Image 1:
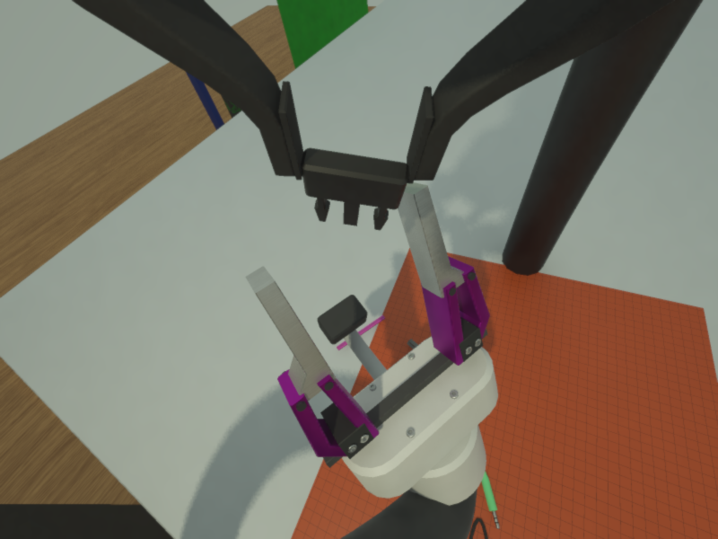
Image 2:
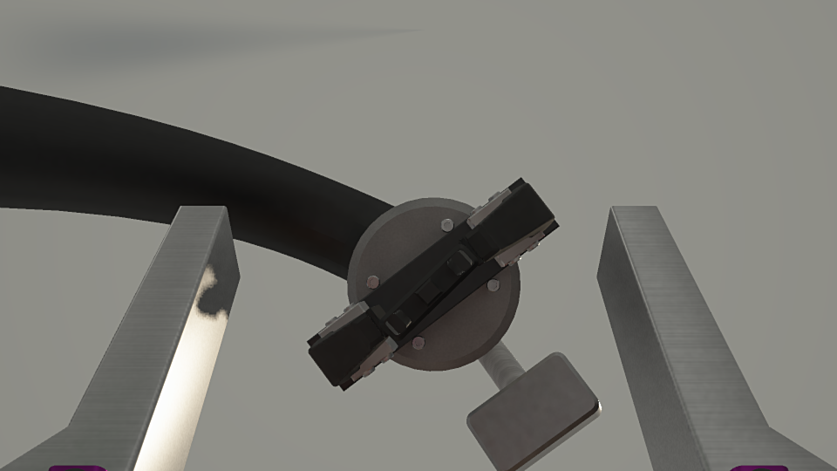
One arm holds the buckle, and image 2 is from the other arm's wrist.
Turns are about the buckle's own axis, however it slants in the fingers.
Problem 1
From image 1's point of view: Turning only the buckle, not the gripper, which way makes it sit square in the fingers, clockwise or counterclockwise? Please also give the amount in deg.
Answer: 7° counterclockwise
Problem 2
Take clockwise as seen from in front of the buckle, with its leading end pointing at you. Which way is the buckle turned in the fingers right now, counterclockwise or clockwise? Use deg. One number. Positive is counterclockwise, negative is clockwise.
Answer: 7
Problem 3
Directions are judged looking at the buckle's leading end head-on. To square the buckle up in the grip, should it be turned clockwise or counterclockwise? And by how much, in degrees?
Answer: 7° clockwise
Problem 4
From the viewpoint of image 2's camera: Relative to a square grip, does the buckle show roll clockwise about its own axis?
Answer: no
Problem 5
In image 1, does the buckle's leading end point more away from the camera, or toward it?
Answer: away
